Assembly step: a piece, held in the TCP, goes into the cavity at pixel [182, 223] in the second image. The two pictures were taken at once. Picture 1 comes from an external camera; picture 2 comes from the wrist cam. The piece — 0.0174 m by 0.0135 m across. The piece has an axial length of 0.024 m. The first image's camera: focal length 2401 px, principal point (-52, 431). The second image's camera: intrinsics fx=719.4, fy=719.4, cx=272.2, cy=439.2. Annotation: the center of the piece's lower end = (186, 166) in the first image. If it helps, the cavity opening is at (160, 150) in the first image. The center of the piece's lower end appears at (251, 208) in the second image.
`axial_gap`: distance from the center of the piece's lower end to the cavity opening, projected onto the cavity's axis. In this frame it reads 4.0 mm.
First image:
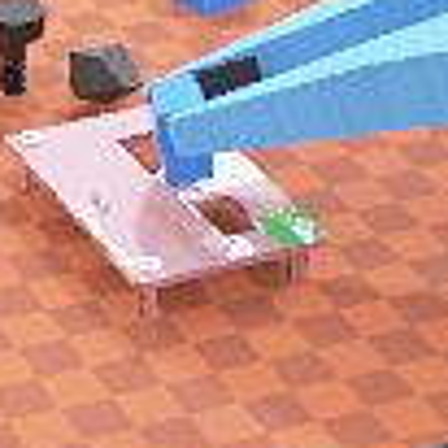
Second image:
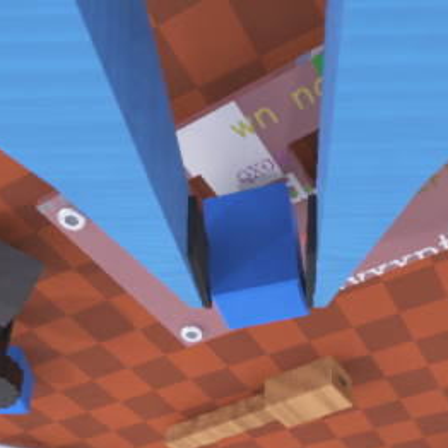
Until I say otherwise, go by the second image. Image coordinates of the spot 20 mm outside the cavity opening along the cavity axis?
(176, 291)
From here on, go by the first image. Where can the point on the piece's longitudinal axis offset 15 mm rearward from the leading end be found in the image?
(179, 121)
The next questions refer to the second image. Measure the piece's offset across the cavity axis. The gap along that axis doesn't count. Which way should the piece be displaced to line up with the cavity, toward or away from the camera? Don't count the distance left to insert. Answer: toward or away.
away
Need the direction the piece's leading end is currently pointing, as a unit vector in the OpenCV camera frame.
[-0.10, -0.93, 0.35]
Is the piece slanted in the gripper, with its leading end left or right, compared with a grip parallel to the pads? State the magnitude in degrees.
6.0 degrees left
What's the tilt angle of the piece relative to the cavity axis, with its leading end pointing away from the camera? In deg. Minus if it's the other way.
-9.5
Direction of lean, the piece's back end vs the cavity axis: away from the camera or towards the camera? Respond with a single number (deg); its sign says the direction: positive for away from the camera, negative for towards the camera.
9.5
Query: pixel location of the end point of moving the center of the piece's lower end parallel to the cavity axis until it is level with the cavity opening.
(251, 195)
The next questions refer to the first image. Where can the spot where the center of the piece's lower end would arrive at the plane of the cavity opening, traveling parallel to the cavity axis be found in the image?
(186, 179)
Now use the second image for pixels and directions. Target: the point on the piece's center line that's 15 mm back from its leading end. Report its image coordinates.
(258, 269)
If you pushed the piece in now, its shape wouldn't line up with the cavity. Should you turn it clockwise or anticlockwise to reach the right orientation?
Turn it anticlockwise.
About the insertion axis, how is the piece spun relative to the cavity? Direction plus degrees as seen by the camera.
CW 17.8°
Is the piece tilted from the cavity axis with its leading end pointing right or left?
left
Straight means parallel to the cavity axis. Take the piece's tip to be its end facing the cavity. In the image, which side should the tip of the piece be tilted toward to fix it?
Right
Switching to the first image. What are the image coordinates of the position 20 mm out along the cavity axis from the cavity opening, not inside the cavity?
(163, 87)
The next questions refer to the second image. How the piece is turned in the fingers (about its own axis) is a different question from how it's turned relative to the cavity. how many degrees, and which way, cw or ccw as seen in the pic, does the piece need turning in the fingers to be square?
10.0° cw
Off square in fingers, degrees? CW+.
-10.0°
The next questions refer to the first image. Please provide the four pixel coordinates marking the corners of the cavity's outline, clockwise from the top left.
(113, 139), (170, 126), (207, 161), (149, 175)
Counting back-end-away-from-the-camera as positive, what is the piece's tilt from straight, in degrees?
-5.7 degrees
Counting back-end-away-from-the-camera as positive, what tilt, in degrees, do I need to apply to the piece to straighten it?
5.7 degrees
